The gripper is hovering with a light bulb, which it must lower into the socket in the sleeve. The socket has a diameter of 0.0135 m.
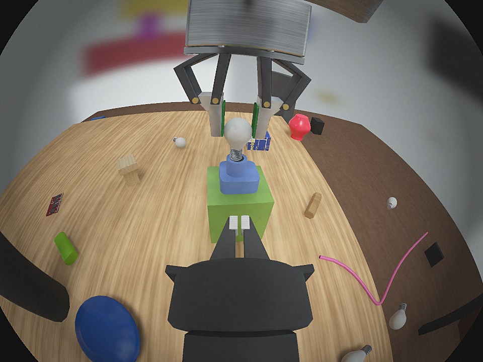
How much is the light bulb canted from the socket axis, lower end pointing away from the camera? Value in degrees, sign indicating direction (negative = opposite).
0.0

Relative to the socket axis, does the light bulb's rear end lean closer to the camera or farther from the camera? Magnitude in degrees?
0.0°

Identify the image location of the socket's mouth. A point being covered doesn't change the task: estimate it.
[236, 157]

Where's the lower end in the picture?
[235, 157]

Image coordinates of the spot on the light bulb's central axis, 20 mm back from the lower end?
[237, 138]

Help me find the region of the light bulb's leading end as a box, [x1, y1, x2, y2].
[229, 154, 241, 160]

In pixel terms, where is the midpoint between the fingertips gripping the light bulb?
[237, 133]

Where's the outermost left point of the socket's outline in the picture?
[229, 157]

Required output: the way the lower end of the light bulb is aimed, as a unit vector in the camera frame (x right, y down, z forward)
[-0.09, 0.76, 0.64]

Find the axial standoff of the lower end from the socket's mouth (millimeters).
0.2

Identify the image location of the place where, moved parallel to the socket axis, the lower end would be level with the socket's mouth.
[235, 157]

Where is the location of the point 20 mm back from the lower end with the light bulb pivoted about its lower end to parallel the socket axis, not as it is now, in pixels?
[237, 138]
